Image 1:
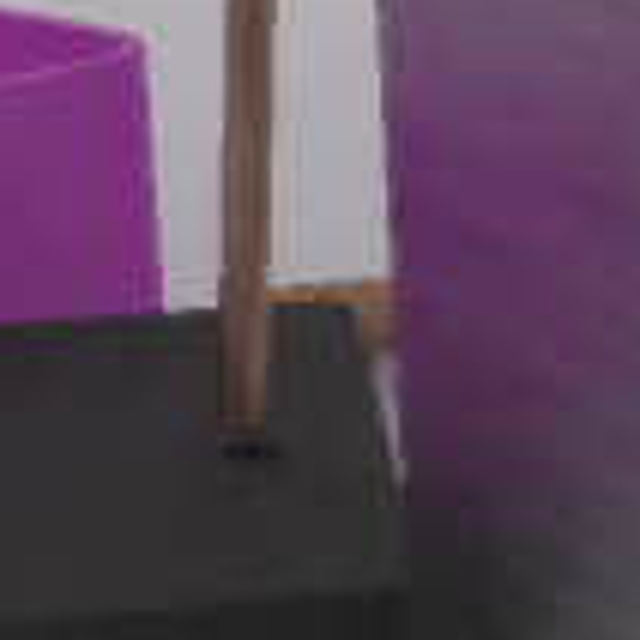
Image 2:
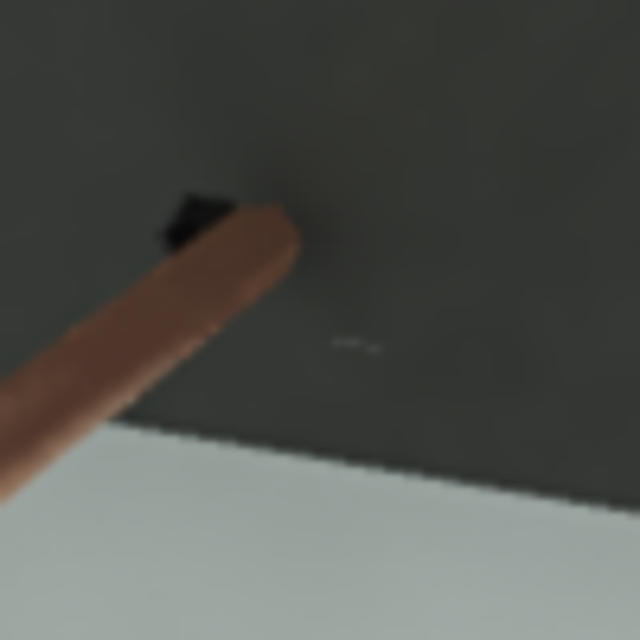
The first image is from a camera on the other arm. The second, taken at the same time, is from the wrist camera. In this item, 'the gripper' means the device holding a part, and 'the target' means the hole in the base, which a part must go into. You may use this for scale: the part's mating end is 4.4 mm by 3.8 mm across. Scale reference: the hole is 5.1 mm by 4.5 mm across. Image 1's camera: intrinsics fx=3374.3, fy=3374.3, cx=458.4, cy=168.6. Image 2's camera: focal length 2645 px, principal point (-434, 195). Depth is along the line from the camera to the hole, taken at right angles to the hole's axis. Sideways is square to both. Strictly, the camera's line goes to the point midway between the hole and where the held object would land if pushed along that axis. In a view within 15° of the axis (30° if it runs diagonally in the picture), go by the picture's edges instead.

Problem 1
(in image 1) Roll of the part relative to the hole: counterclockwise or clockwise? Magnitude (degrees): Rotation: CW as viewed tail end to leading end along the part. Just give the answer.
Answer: 12° counterclockwise
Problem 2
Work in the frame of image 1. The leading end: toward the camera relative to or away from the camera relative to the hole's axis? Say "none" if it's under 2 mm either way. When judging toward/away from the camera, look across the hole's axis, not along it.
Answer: away
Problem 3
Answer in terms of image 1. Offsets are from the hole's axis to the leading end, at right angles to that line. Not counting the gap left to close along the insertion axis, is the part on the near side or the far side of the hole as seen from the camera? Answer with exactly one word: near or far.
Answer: far
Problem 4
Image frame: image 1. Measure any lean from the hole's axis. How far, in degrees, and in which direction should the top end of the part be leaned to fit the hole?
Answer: 5° to the left
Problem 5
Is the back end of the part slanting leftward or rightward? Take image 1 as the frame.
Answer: It slants rightward.
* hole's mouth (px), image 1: (251, 450)
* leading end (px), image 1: (240, 425)
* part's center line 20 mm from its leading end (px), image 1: (246, 201)
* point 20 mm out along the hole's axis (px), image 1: (237, 225)
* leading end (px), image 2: (265, 238)
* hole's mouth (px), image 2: (203, 239)
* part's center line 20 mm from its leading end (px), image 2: (128, 344)
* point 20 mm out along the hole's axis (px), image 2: (64, 309)
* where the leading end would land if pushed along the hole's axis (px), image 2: (272, 235)
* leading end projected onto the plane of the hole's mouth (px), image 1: (241, 437)
